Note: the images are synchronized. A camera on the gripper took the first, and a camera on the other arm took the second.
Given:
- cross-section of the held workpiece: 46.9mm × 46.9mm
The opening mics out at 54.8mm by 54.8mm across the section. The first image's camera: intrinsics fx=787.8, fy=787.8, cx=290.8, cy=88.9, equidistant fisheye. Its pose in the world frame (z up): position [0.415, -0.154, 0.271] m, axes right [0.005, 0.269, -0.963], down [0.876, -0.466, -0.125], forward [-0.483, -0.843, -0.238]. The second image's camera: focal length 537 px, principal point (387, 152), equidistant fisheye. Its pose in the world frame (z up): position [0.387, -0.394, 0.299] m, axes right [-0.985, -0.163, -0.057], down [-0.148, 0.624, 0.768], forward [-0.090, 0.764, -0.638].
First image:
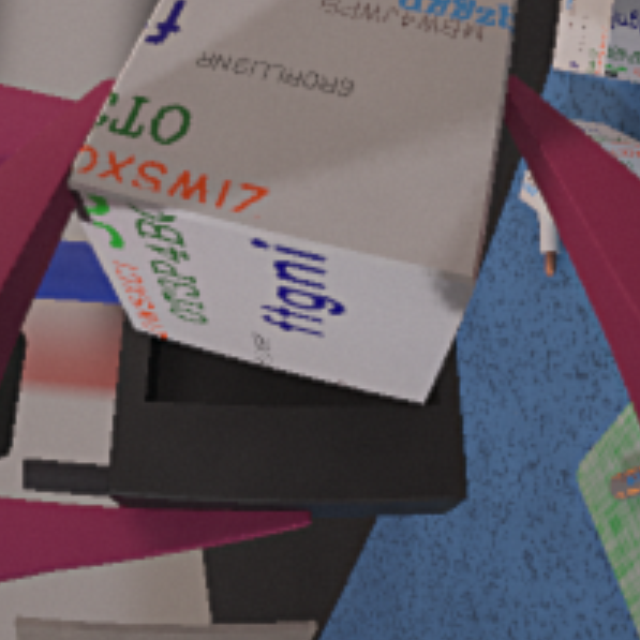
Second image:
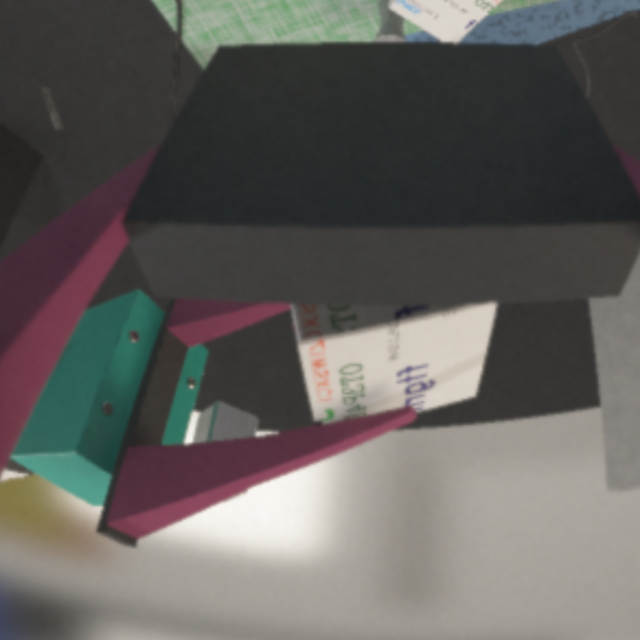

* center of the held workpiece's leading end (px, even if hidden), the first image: (314, 242)
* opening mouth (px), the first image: (293, 274)
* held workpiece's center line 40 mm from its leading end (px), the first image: (314, 94)
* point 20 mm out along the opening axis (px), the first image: (297, 226)
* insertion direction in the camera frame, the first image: [-0.03, 0.63, 0.78]
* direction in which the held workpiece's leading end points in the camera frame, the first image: [0.02, 0.63, 0.78]
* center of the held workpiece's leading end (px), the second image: (375, 253)
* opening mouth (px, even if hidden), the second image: (398, 185)
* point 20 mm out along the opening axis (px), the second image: (397, 248)
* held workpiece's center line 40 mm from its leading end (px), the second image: (377, 345)
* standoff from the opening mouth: 25 mm
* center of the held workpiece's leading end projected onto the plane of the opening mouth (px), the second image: (373, 178)
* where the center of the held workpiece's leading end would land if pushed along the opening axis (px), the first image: (307, 300)
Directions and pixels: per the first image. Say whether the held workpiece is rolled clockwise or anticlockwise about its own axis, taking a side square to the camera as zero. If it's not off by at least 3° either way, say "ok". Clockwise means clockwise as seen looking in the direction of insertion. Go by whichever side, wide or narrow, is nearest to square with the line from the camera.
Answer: clockwise
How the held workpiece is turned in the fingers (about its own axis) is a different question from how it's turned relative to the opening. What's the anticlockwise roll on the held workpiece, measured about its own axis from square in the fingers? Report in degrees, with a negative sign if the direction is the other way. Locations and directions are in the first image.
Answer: -15
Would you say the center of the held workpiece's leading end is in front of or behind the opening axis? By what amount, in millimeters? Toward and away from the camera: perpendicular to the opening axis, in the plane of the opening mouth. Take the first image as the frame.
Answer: in front, 5 mm
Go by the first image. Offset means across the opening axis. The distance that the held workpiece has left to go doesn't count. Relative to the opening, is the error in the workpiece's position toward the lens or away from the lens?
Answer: Toward the lens
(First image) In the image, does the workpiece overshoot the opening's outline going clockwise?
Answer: Yes.
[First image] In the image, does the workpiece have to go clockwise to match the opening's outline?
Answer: No.
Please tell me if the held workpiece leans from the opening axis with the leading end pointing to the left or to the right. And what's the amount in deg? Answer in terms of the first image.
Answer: right, 3°
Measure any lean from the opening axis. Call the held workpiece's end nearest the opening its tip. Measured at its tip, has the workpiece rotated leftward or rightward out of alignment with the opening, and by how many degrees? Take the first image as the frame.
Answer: Rightward, 3°
